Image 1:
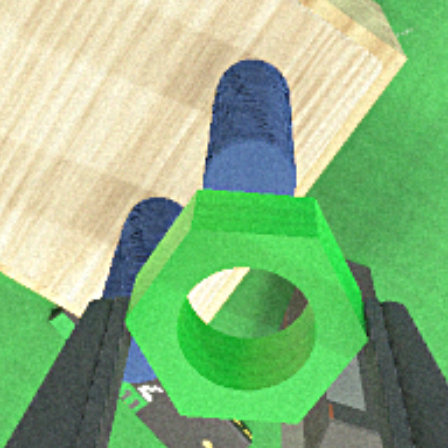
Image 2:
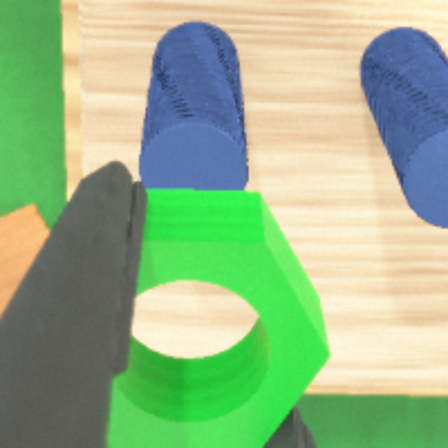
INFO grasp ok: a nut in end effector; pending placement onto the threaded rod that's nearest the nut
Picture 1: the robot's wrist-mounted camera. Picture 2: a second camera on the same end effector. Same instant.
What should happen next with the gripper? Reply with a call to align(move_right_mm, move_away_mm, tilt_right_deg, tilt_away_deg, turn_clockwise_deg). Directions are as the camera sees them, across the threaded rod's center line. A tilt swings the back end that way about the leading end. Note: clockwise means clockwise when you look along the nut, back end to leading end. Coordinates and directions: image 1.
align(-0.4, 0.0, 1, 0, 0)
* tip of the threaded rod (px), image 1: (249, 184)
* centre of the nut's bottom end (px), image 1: (249, 282)
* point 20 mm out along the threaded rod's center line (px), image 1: (248, 231)
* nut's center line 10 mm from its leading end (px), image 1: (247, 317)
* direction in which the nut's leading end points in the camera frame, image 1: [0.01, -0.44, 0.90]
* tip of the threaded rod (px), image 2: (193, 174)
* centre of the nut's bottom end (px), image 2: (189, 293)
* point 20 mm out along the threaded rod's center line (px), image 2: (192, 232)
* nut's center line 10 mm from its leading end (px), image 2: (188, 336)
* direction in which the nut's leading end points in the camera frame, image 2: [-0.02, -0.46, 0.89]
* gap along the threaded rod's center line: 38 mm
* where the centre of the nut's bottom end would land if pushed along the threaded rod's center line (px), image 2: (192, 172)
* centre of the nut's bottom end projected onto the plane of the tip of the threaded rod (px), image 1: (251, 184)
